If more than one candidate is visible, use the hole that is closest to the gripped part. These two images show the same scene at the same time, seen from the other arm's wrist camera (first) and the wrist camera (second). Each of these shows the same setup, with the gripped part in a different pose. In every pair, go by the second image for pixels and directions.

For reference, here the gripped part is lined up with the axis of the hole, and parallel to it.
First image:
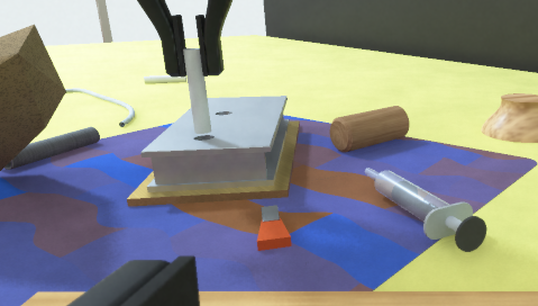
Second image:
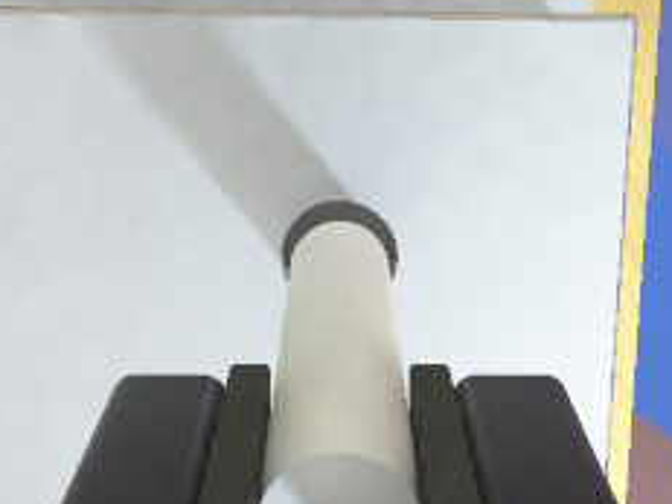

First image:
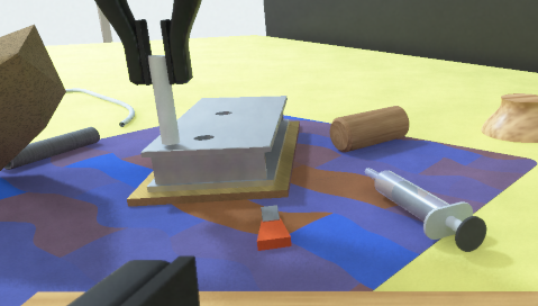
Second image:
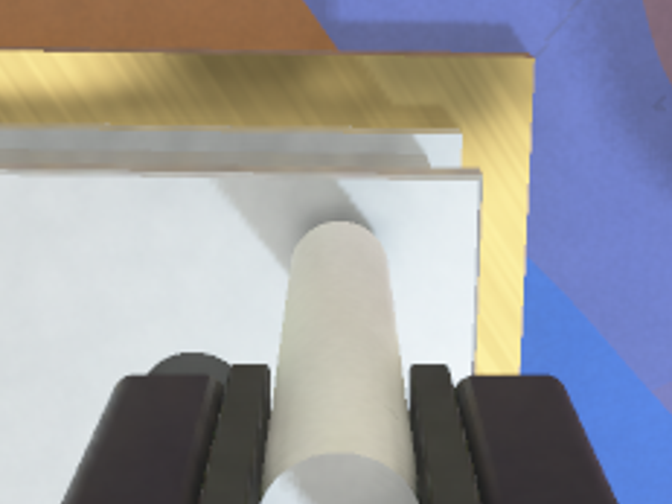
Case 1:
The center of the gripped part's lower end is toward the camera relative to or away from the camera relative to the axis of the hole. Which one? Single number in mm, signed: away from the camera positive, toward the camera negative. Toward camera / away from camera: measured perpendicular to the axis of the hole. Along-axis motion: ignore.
-15.2
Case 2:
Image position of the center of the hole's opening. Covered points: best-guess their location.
(194, 406)

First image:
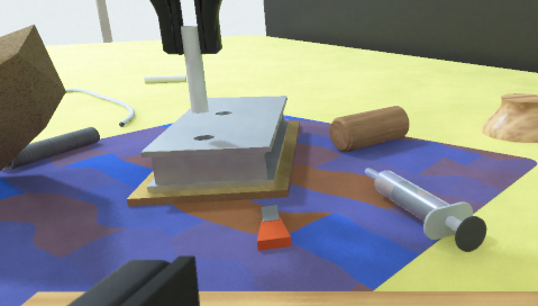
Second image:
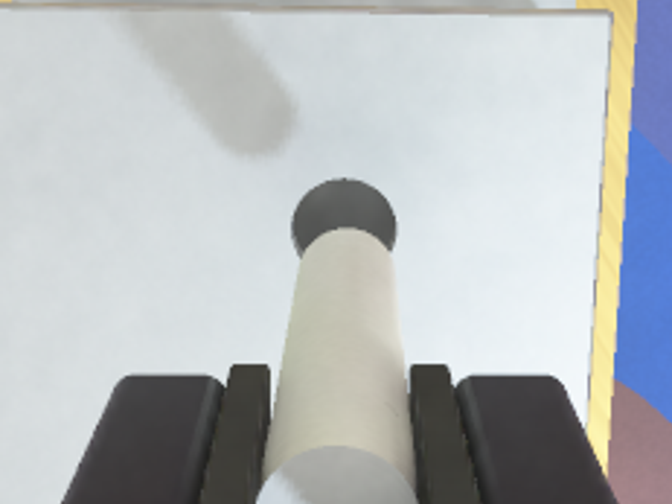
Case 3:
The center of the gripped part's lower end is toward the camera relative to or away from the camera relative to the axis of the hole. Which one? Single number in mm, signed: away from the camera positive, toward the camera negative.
0.0
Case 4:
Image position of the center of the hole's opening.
(343, 230)

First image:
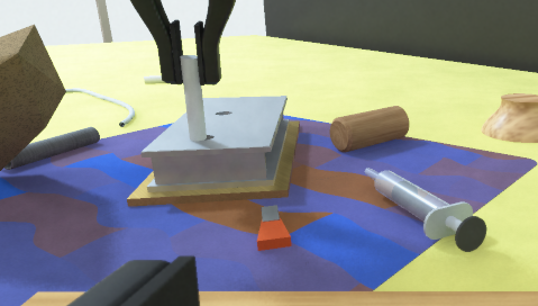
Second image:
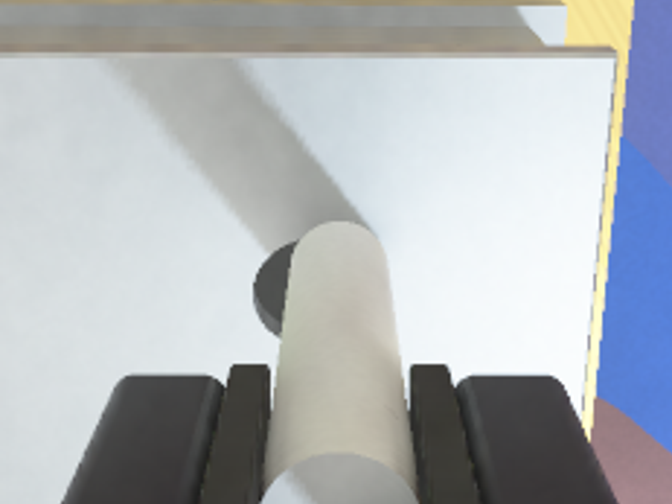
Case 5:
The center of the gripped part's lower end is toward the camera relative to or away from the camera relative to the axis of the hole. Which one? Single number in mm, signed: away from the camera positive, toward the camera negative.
-2.4
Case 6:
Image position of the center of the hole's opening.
(312, 293)

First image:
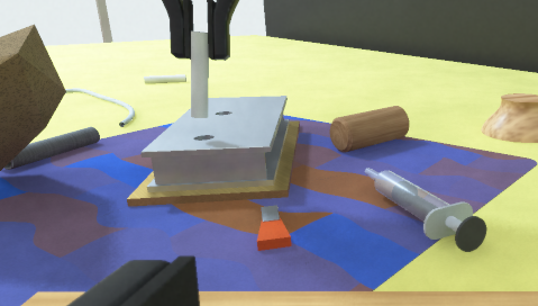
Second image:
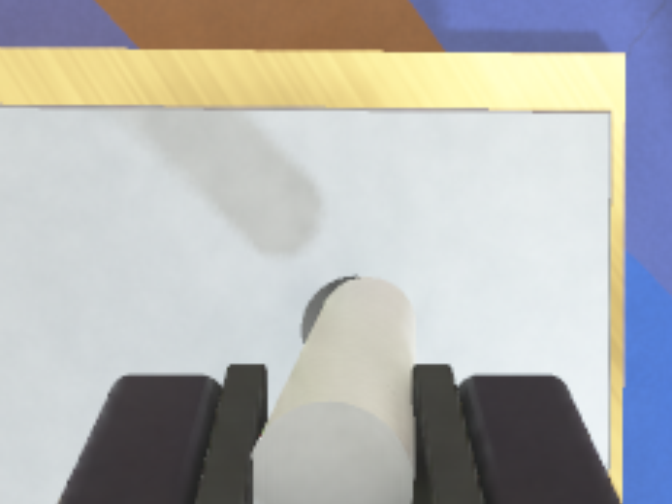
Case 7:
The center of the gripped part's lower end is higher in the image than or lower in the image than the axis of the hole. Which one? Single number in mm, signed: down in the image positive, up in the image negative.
-2.0
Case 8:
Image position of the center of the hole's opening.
(354, 329)
